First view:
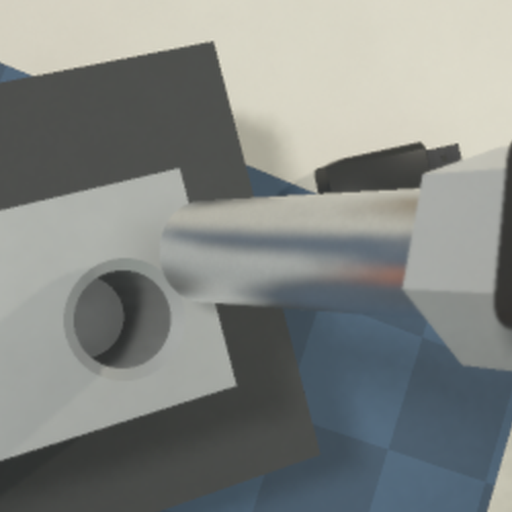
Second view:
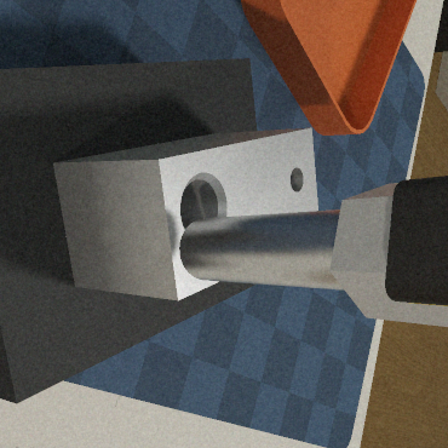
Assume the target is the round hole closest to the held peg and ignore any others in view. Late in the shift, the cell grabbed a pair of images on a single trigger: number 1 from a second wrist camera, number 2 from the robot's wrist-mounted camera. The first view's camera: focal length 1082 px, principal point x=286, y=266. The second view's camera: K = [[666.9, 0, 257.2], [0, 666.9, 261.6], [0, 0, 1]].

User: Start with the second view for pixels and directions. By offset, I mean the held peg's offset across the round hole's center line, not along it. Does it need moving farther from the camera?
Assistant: Yes.

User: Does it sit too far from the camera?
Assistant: No.

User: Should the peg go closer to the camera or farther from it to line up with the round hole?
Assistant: Farther

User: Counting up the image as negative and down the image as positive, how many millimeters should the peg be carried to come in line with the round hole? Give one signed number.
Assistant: -11.0 mm

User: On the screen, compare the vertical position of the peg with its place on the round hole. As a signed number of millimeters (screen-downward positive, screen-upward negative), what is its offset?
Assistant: +11.0 mm

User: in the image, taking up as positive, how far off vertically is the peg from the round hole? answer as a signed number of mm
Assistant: -11.0 mm

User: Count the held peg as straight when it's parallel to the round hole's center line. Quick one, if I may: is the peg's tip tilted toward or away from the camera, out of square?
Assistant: Away

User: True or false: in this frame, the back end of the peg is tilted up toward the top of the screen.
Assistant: True

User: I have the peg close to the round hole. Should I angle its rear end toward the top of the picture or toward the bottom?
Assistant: Bottom
